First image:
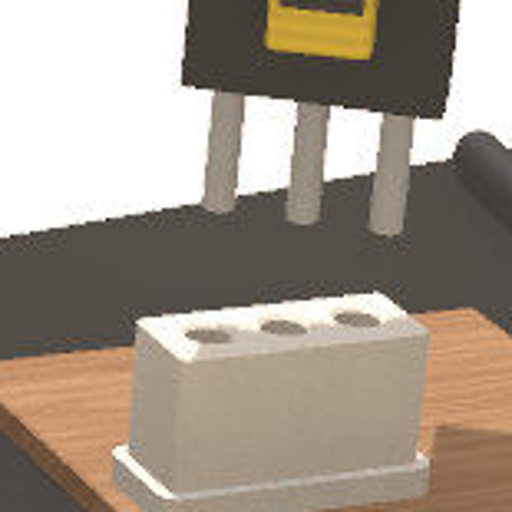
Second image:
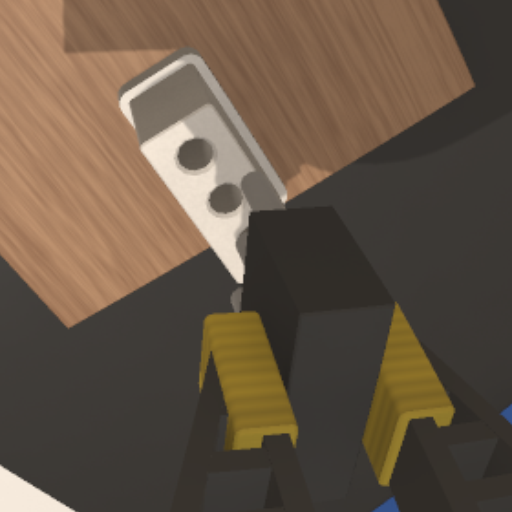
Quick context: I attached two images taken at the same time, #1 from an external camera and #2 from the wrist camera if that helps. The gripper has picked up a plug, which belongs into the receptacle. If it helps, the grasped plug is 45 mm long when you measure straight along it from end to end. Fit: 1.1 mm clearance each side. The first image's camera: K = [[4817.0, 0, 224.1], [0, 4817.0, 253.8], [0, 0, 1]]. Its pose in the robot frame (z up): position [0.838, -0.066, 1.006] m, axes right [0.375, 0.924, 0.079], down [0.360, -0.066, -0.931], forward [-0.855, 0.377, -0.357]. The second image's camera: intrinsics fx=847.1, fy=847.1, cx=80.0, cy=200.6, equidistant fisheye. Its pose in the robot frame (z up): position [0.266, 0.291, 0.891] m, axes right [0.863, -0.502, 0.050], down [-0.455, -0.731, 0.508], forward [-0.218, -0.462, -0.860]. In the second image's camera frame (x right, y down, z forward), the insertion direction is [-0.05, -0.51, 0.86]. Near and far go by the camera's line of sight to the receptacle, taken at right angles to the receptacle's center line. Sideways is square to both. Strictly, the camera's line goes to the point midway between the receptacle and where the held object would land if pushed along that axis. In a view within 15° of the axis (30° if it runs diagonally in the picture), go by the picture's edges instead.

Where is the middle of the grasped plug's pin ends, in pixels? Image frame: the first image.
(301,217)
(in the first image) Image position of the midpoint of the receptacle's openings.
(284,324)
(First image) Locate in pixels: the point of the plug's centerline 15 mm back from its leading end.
(312,119)
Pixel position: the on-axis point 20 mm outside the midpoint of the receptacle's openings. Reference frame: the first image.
(296,194)
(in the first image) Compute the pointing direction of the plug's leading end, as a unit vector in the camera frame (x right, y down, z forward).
[-0.09, 0.92, 0.39]
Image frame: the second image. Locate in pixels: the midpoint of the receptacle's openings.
(226,200)
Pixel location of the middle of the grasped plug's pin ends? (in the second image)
(248,242)
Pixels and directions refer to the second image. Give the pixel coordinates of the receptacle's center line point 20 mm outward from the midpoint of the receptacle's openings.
(248,258)
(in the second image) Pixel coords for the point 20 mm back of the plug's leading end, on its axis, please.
(279,309)
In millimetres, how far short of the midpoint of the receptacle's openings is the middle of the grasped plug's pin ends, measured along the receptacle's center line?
16.8 mm
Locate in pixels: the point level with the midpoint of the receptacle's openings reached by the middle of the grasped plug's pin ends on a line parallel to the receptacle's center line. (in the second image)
(229,195)
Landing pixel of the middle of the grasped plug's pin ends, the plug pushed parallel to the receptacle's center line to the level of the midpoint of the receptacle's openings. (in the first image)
(291,327)
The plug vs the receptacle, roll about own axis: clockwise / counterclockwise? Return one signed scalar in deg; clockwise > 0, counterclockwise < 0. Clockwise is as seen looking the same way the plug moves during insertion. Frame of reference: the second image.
33.2
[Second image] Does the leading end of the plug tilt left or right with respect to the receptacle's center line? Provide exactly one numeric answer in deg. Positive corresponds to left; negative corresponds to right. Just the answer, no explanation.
2.2
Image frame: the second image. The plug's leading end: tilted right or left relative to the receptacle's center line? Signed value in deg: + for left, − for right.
2.2
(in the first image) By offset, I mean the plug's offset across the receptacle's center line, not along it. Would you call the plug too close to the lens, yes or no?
Yes
